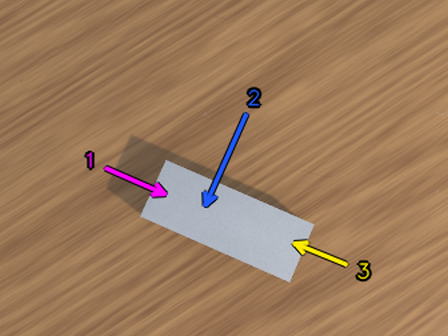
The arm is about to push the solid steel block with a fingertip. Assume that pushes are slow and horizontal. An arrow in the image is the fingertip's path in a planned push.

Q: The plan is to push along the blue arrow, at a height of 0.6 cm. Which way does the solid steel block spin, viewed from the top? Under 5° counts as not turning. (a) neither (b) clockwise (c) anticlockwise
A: c
